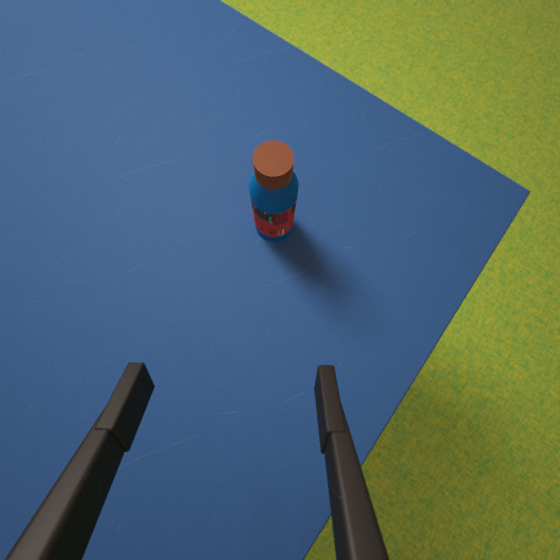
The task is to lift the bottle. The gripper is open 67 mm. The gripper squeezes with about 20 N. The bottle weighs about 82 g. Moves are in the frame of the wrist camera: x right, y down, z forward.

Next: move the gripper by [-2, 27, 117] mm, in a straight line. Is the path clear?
Yes.

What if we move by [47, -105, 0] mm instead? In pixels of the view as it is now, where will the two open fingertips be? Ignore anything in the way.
[267, 116] and [431, 120]
